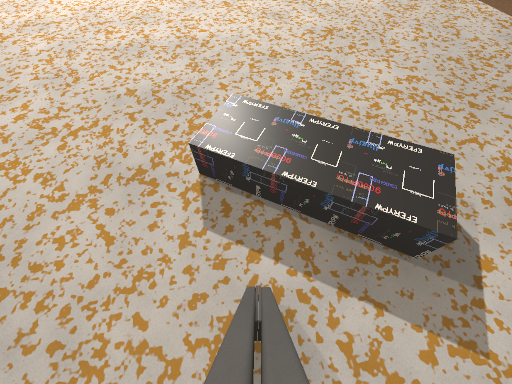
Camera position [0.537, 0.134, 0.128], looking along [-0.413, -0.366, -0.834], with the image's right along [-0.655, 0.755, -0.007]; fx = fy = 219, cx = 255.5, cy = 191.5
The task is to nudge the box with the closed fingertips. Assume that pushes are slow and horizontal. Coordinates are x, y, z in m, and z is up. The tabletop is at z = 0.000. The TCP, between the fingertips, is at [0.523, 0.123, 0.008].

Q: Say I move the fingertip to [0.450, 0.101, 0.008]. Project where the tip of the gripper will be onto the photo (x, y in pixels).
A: [304, 180]

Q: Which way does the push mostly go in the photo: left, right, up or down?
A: up

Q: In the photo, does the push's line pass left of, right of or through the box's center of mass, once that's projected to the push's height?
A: Through it

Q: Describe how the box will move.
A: It slides along with almost no turn.
